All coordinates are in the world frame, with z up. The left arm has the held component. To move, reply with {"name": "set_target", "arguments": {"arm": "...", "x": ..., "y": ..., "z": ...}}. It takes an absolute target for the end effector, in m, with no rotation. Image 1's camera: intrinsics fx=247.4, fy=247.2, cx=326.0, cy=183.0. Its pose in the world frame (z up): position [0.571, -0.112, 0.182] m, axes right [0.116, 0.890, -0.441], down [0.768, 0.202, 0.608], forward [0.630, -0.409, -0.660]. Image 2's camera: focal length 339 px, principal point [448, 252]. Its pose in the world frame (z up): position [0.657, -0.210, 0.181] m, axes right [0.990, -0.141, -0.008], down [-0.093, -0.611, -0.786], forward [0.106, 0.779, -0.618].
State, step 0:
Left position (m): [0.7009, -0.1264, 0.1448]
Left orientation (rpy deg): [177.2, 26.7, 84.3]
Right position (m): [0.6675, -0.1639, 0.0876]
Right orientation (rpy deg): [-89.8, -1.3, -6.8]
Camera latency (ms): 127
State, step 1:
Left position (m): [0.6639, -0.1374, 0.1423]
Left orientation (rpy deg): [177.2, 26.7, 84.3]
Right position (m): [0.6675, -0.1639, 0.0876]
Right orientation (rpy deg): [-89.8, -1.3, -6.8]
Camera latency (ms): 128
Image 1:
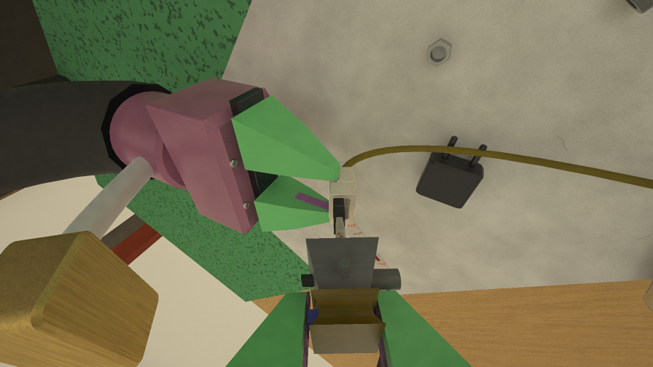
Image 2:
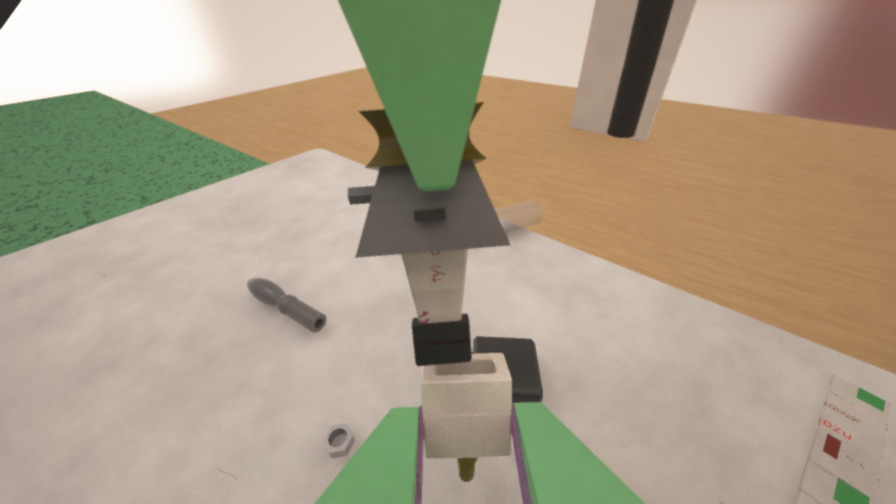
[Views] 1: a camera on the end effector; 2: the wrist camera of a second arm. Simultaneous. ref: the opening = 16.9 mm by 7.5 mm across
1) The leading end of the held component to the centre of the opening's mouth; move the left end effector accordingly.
{"name": "set_target", "arguments": {"arm": "left", "x": 0.6697, "y": -0.1375, "z": 0.1378}}
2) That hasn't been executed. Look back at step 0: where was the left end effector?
[0.7009, -0.1264, 0.1448]
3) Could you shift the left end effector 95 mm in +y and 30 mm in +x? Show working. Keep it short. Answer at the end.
Now at [0.6639, -0.1374, 0.1423]
Move by [0.0300, 0.0950, 0.0000]
x: 0.6639 + 0.0300 = 0.6939
y: -0.1374 + 0.0950 = -0.0424
z: 0.1423 + 0.0000 = 0.1423
Final answer: {"name": "set_target", "arguments": {"arm": "left", "x": 0.6939, "y": -0.0424, "z": 0.1423}}
